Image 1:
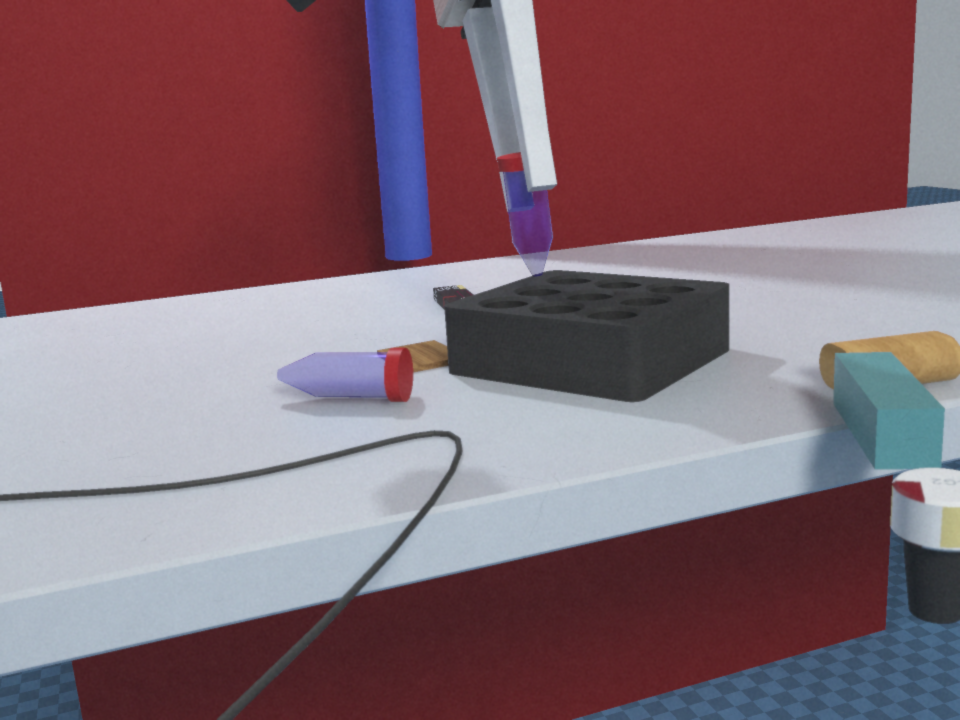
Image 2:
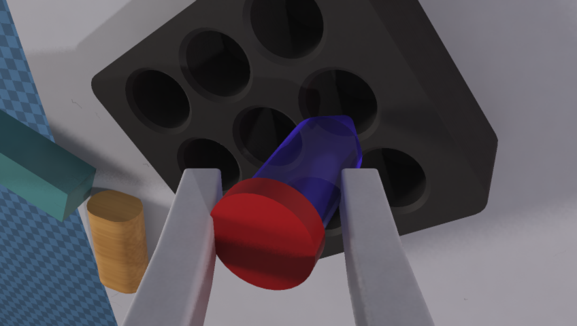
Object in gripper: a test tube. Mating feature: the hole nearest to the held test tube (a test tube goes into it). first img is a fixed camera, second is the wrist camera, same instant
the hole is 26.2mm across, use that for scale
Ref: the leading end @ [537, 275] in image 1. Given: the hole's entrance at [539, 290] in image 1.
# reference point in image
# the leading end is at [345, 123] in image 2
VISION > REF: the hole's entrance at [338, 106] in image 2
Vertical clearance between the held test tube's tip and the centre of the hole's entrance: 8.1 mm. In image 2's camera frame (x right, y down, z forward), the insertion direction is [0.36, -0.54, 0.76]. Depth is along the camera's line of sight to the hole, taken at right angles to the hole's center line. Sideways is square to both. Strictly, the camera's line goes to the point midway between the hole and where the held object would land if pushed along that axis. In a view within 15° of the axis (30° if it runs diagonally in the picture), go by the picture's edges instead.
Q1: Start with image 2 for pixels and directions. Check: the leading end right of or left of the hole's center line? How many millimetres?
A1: 4.7 mm right

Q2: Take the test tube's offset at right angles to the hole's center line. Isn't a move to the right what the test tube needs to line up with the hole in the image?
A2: No

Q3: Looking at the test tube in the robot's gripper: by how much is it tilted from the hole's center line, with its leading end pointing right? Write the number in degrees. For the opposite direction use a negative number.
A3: 2.5

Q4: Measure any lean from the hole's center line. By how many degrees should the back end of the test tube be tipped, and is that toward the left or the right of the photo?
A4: 2.5°, toward the right.

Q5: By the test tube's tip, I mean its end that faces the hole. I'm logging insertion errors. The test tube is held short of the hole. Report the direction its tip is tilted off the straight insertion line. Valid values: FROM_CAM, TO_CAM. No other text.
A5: FROM_CAM
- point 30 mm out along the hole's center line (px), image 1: [536, 238]
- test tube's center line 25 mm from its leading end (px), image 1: [531, 232]
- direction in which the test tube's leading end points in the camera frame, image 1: [0.14, 0.95, 0.29]
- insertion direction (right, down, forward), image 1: [0.06, 0.96, 0.26]
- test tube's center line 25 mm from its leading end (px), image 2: [320, 157]
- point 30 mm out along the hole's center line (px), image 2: [309, 152]
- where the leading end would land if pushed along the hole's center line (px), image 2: [352, 111]
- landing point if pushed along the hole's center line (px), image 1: [537, 288]

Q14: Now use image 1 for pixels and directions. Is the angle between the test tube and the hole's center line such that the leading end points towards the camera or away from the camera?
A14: away

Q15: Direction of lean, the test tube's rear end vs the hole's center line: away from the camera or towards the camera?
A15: towards
